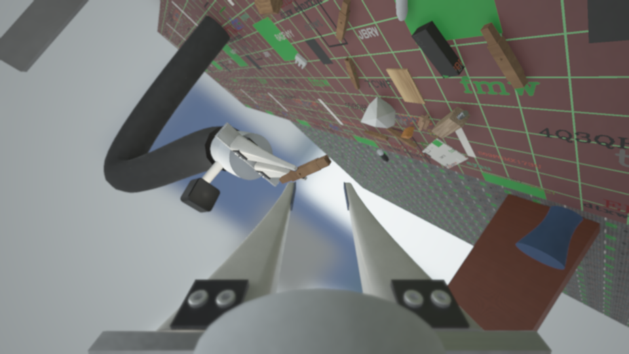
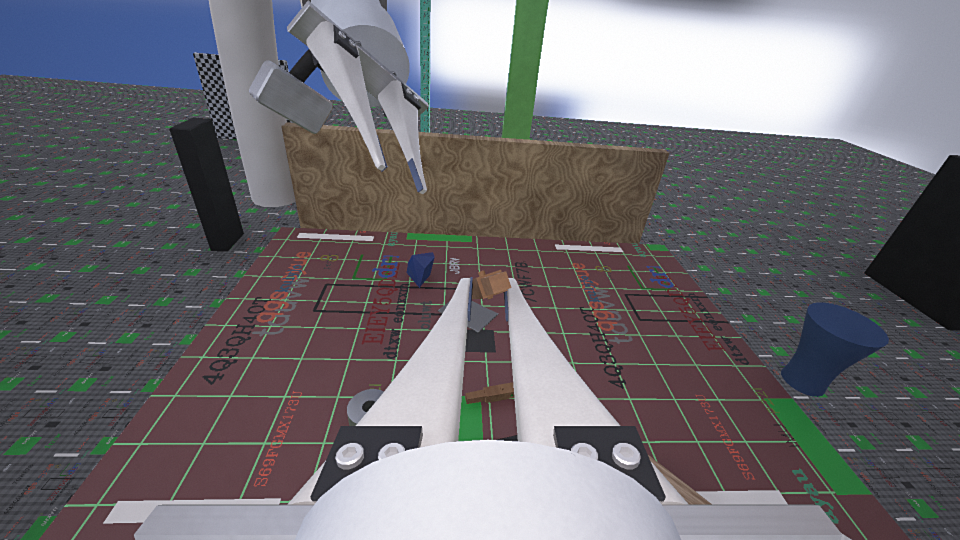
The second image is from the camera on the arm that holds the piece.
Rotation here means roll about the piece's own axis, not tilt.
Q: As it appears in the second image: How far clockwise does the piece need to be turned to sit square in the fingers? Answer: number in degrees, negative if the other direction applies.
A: 19
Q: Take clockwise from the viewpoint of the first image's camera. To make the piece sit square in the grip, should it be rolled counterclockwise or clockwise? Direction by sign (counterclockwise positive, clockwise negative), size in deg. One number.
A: 19
